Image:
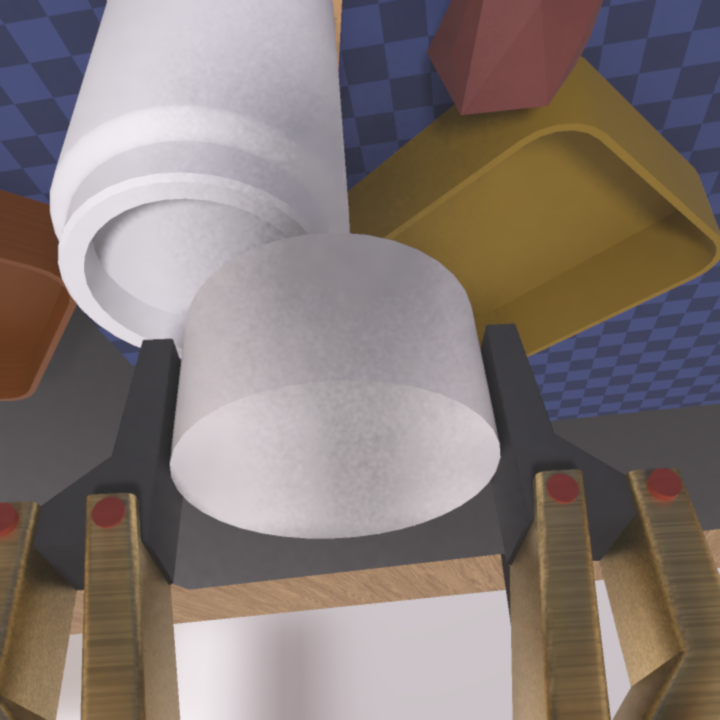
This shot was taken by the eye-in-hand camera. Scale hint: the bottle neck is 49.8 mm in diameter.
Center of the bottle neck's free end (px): (199, 284)
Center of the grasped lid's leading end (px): (331, 336)
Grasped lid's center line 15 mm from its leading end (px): (334, 402)
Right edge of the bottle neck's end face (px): (327, 289)
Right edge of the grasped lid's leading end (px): (468, 340)
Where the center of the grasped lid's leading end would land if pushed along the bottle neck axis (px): (329, 309)
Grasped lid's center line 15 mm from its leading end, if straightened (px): (334, 402)
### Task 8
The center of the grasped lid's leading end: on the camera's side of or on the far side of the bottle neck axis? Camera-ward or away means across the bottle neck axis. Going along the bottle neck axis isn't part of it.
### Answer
Far side
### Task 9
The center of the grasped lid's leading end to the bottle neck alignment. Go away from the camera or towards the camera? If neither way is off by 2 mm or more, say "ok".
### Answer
Towards
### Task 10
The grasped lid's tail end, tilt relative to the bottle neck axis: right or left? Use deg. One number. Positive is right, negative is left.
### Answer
0
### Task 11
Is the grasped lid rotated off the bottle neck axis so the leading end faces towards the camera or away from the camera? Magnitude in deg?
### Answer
0°
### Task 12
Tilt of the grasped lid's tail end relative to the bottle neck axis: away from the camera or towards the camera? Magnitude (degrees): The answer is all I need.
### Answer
0°
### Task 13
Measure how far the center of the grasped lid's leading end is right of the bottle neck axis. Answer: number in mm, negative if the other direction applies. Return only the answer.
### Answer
24.8
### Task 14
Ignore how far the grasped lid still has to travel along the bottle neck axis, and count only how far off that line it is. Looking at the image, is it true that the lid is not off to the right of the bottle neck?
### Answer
No
